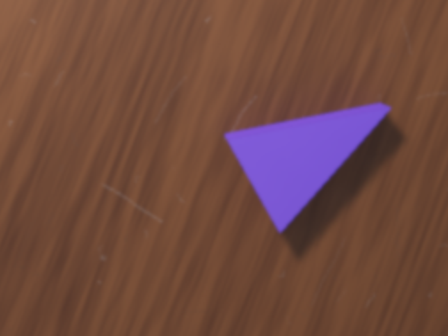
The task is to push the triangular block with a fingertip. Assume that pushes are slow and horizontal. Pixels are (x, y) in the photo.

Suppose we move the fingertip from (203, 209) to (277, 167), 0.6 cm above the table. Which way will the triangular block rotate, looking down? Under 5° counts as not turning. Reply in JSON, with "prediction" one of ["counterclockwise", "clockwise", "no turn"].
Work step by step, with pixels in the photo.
In the photo, it goes mostly right.
The center of mass is at (296, 156).
The push's line passes through the center of mass.
Pushing right, through the center of mass, slides it with almost no turn.
Answer: {"prediction": "no turn"}
